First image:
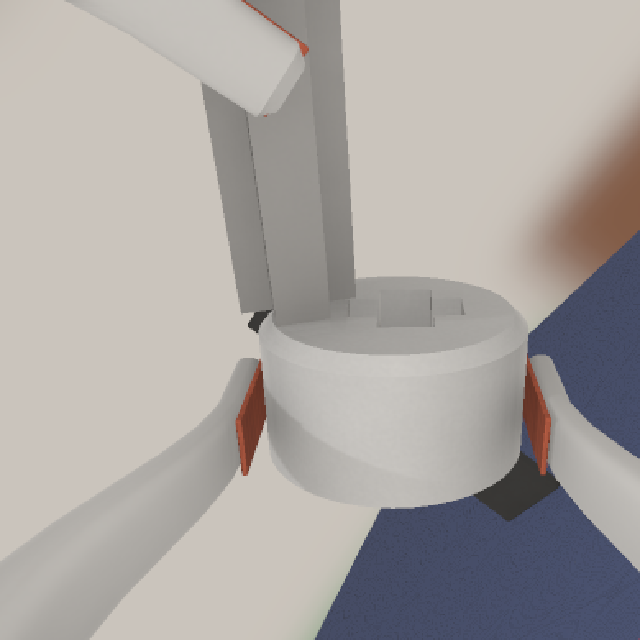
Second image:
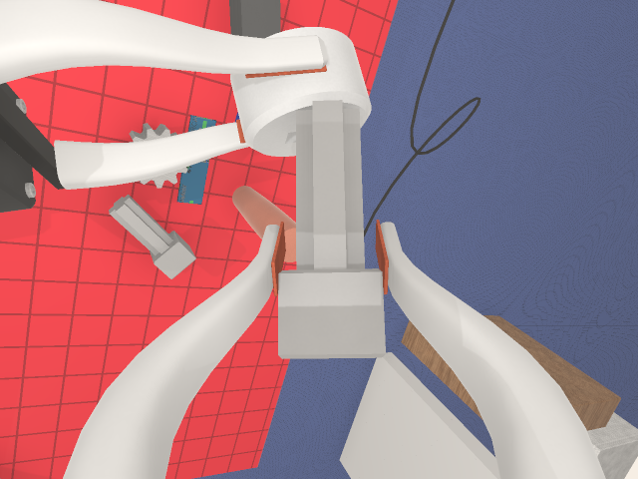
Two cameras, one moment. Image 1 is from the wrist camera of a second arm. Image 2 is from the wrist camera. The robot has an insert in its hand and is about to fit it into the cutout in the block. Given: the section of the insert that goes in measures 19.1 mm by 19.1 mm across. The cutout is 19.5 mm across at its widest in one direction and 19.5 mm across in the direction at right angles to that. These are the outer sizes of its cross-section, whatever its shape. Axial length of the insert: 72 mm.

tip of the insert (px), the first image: [295, 292]
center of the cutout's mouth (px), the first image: [405, 306]
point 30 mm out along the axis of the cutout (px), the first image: [404, 117]
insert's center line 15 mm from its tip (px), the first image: [286, 209]
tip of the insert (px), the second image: [328, 116]
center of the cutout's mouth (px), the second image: [313, 134]
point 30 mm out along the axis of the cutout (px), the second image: [335, 215]
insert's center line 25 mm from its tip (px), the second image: [329, 193]
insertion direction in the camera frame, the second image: [-0.25, -0.96, 0.16]
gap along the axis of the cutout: 2.7 mm
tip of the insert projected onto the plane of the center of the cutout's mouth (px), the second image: [325, 108]
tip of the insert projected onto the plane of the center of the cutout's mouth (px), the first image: [296, 307]
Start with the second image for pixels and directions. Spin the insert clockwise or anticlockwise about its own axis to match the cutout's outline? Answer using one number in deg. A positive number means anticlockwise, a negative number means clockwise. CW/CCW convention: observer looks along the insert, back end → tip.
-13.8
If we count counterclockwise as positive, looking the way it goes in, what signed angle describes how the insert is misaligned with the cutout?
13.8°
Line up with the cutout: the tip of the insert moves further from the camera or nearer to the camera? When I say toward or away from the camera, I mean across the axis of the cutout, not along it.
further
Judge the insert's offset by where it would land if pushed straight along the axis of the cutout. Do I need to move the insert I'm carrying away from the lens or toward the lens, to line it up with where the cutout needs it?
I need to move it away from the lens.
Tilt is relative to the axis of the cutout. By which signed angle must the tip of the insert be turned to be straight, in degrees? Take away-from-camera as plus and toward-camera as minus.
-4.8°
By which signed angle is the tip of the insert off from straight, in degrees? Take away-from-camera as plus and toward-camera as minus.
+4.8°
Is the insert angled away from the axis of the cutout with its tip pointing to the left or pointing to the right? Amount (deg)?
13.2° right
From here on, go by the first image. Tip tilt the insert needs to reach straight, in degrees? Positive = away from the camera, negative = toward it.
-14.0°
